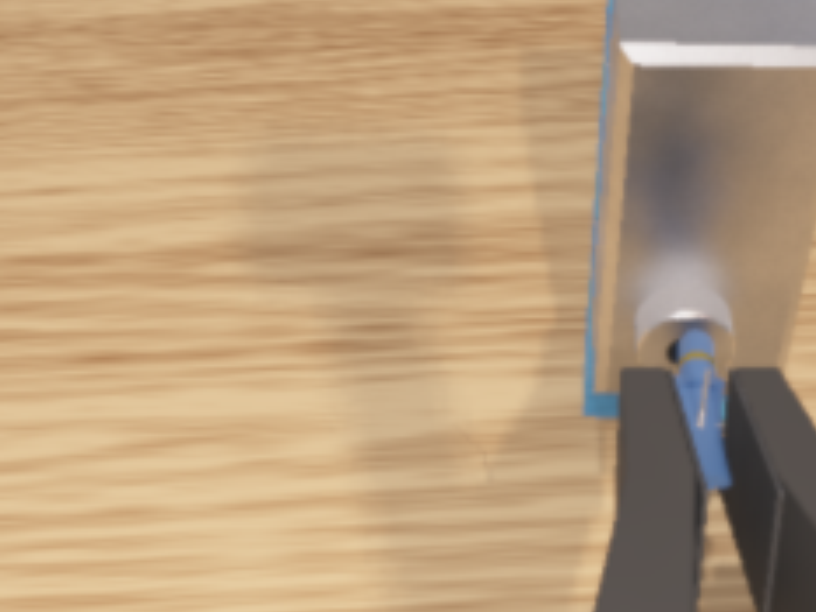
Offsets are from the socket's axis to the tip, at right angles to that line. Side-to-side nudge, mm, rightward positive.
-1.7 mm

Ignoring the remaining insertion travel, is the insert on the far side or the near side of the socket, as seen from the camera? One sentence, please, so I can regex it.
It is on the near side.

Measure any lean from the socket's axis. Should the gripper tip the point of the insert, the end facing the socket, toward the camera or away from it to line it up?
Toward the camera

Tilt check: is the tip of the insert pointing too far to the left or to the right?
right
